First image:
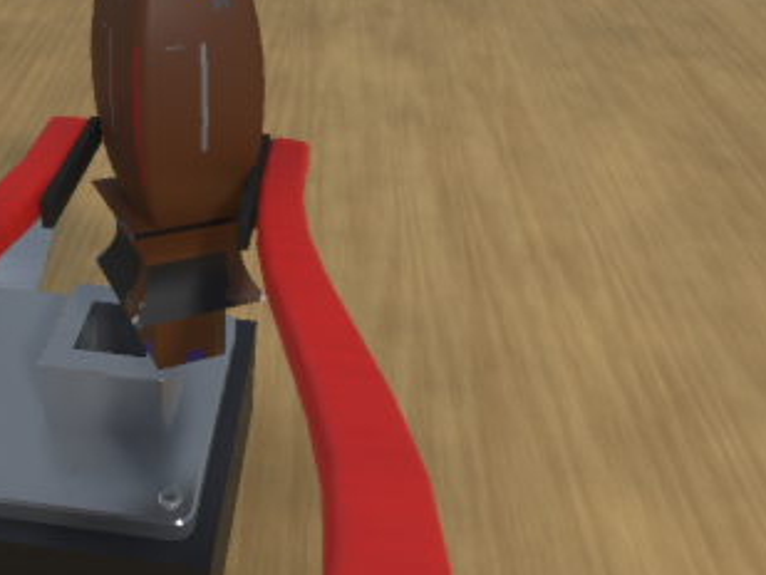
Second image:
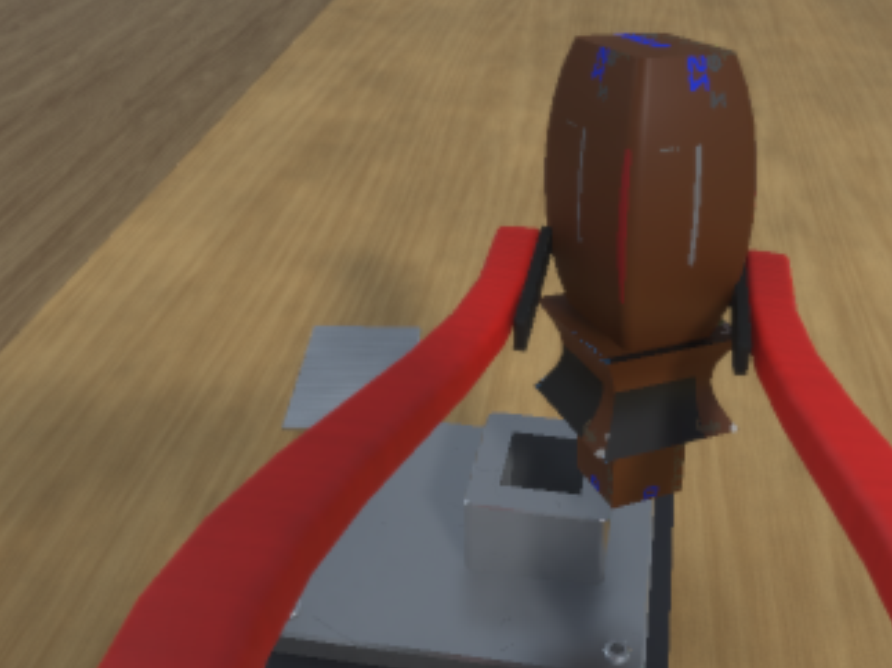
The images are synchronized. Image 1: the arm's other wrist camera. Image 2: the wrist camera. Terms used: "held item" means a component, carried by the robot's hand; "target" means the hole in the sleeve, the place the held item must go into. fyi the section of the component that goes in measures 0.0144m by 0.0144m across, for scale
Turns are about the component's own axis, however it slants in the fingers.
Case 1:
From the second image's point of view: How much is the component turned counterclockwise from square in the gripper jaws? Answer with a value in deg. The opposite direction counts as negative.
31

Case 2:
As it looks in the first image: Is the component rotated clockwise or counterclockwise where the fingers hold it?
counterclockwise

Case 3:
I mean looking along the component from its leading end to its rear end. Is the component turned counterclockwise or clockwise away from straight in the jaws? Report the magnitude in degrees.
31° clockwise

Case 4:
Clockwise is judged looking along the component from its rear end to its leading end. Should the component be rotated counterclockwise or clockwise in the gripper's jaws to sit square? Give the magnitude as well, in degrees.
31° clockwise
